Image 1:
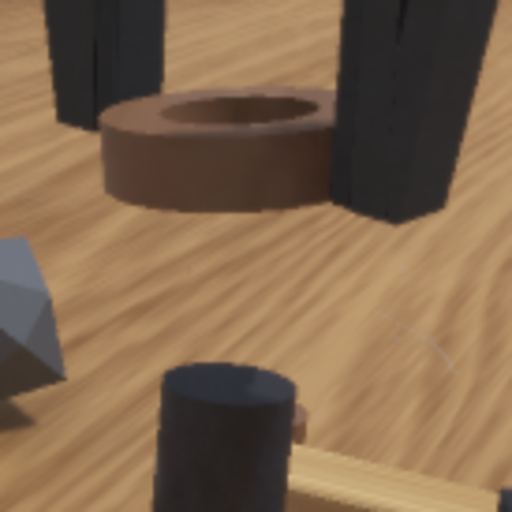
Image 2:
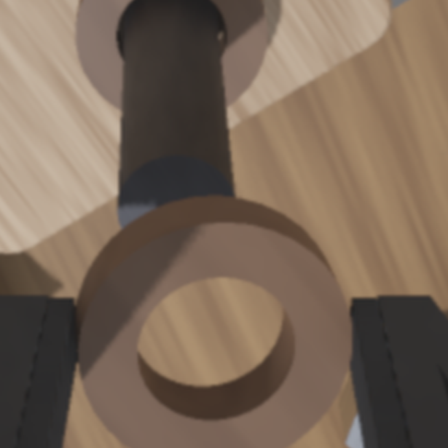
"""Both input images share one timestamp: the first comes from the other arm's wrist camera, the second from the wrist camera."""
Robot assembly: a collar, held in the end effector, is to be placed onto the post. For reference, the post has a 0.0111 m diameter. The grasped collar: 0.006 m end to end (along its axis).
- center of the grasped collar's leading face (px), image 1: (241, 183)
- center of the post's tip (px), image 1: (229, 383)
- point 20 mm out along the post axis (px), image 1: (251, 142)
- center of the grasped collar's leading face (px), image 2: (207, 317)
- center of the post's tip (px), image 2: (176, 209)
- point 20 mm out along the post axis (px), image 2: (180, 321)
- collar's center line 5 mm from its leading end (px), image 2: (215, 344)
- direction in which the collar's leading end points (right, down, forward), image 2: [-0.13, -0.35, 0.93]
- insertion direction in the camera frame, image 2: [-0.03, -0.43, 0.90]
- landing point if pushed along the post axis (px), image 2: (202, 229)
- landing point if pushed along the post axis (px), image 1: (224, 371)
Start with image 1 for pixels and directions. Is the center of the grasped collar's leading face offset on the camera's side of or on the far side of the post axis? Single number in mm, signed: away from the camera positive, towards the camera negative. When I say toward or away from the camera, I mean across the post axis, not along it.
3.1
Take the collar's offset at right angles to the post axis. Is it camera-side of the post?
No.
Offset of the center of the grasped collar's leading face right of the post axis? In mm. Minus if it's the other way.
-0.5
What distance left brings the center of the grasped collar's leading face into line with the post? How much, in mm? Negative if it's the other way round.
-0.5
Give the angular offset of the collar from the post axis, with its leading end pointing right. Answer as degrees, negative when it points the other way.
7
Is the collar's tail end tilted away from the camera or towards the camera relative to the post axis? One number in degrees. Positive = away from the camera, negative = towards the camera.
0
